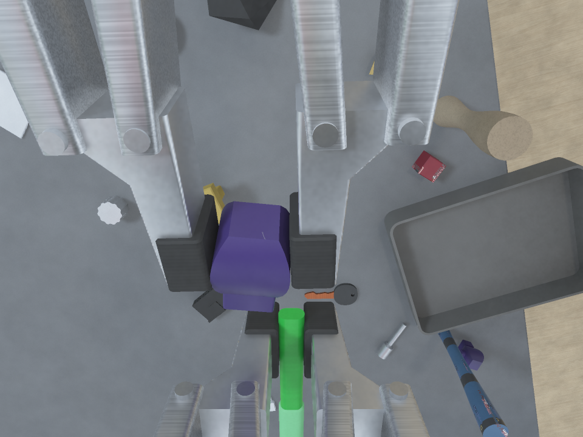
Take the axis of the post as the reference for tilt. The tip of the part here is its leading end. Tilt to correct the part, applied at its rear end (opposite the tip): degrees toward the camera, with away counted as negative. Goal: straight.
-13°

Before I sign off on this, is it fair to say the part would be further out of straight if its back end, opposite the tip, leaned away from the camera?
No

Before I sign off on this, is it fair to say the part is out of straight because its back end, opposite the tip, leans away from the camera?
No

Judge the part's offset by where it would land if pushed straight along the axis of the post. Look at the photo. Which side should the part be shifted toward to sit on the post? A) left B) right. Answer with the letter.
B

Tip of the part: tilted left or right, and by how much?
Left by 6°

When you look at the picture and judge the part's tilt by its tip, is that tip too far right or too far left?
The tip is too far left.

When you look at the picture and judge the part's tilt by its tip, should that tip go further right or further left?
The tip should go further right.

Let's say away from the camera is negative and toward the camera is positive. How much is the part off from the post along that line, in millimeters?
+4 mm

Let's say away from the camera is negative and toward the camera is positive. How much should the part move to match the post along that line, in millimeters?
-4 mm
